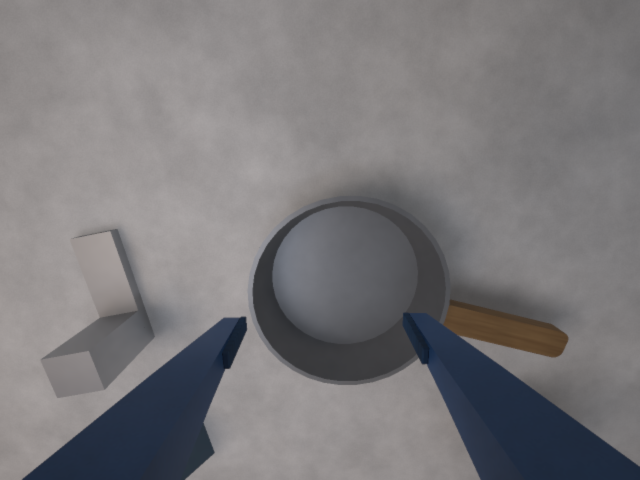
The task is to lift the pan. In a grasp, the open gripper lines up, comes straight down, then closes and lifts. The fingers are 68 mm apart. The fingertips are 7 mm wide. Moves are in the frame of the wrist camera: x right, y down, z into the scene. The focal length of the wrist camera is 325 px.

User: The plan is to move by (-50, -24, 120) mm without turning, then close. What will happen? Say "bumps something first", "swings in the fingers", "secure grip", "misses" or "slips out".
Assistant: swings in the fingers
